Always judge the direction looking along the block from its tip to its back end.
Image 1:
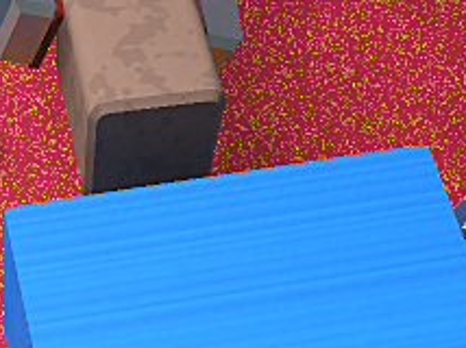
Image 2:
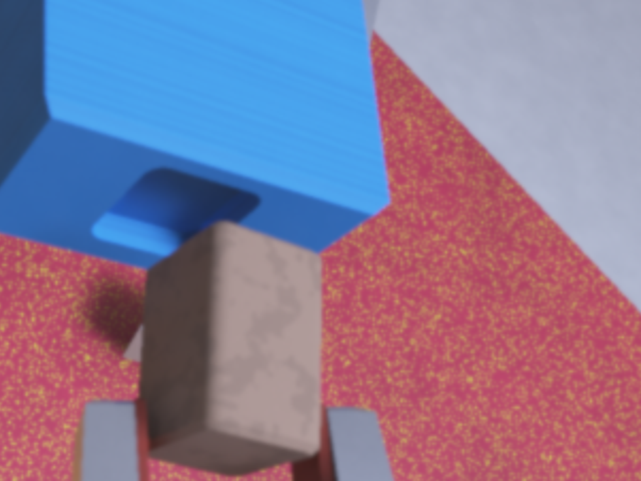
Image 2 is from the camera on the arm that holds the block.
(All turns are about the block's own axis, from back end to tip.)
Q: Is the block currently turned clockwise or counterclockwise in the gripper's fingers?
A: counterclockwise
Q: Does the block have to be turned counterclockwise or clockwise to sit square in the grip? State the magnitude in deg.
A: clockwise, 22 degrees
